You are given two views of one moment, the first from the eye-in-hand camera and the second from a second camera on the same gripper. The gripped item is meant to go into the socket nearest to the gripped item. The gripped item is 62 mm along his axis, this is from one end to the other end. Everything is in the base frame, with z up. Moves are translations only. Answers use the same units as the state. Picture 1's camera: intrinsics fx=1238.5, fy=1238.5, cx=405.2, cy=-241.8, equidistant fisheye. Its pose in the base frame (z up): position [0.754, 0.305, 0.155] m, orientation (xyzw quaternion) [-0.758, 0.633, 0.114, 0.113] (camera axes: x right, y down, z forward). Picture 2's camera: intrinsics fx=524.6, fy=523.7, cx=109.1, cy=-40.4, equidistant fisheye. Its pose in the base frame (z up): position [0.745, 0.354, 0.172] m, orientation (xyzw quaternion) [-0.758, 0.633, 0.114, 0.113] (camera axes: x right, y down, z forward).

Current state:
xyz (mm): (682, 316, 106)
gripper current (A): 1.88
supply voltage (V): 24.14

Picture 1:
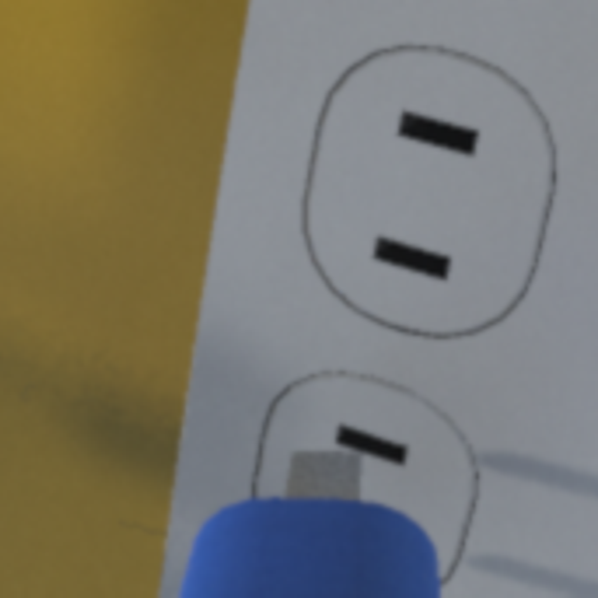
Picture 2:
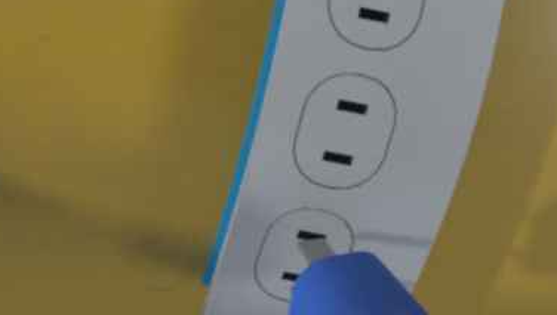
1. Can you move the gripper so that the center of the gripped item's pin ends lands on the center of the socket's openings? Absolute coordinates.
(679, 315, 97)

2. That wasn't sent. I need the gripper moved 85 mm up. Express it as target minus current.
(0, 0, 85)
